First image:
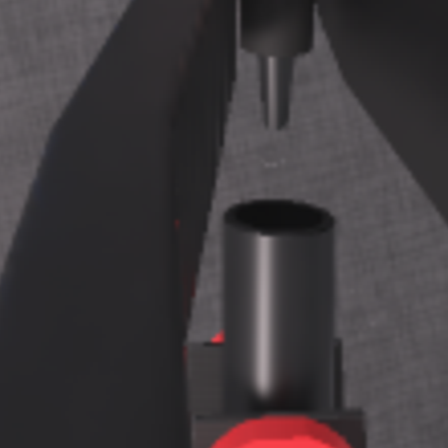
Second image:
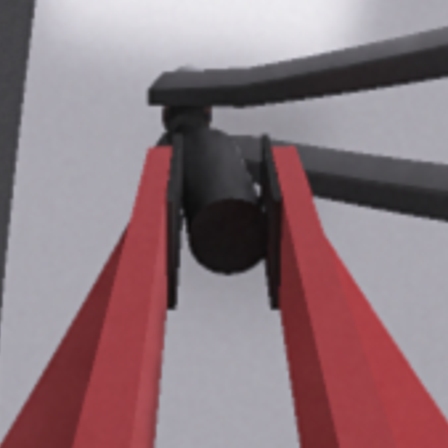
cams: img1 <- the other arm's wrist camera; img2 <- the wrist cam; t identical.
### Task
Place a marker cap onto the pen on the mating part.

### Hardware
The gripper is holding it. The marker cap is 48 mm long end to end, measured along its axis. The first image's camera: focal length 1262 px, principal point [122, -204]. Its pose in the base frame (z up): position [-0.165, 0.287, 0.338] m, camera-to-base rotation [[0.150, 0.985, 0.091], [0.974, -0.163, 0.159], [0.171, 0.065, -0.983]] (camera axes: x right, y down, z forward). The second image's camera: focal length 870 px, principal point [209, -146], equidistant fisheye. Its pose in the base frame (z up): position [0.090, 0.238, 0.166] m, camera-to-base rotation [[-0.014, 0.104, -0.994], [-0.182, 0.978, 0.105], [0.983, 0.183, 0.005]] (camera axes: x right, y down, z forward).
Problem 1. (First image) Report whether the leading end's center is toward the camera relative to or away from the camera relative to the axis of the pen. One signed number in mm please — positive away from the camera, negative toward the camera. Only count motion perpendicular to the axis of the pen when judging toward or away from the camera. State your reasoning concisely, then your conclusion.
The first image: leading end at [278, 215], pen at [275, 125]
The second image: leading end at [206, 158], pen at [183, 146]
Let g be the gap along the axis, d the offset away from the first image's camera, and s the offset to the right in the first image
s ≈ 0.5 mm
In the first image it looks 11.6 mm out along the axis: 0.95 g - 0.33 d = 11.6
In the second image it looks 5.6 mm across the axis (right is positive): -0.98 d + 0.21 s = 5.6
Solving: g = 10.3 mm, d = -5.6 mm
Final answer: -5.6
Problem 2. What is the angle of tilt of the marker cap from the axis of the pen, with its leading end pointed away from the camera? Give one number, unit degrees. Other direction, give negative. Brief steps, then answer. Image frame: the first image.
Leading end at [278, 215]
20 mm back along its center line: [277, 366]
If it were straight, that would be at [277, 360]
The difference has a component of 6.8 px toward the camera
At about 3.91 px/mm, that's 6.8 / 3.91 = 1.7 mm
Its tail end leans asin(1.7 / 20) = 5° that way, so its leading end points away from the camera
Final answer: 5
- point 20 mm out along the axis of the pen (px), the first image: [274, 266]
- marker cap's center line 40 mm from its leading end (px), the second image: [225, 220]
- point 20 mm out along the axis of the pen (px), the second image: [180, 171]
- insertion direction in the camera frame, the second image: [0.00, 0.05, 1.00]
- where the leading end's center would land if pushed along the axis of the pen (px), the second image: [207, 145]
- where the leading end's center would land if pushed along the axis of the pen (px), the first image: [279, 139]
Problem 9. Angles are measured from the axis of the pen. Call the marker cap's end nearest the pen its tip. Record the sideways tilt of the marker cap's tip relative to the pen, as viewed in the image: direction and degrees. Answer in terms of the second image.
Left, 5°
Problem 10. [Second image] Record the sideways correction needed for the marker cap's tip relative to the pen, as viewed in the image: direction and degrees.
Right, 5°
